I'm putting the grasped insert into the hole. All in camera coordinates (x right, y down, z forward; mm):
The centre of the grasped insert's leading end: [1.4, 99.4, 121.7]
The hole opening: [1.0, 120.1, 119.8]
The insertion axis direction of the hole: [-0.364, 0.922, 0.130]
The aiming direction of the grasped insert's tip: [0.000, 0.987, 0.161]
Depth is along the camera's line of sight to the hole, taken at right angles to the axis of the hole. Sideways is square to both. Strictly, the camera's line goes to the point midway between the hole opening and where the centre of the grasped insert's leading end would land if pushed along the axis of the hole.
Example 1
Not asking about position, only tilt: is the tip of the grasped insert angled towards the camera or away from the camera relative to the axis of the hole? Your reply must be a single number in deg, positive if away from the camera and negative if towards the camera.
10.2
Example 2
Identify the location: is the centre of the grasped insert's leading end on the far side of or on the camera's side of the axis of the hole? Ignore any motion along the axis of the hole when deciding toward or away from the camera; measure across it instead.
far side
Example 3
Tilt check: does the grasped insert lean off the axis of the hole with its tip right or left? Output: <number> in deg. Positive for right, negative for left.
18.8
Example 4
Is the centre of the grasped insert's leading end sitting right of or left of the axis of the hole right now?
left
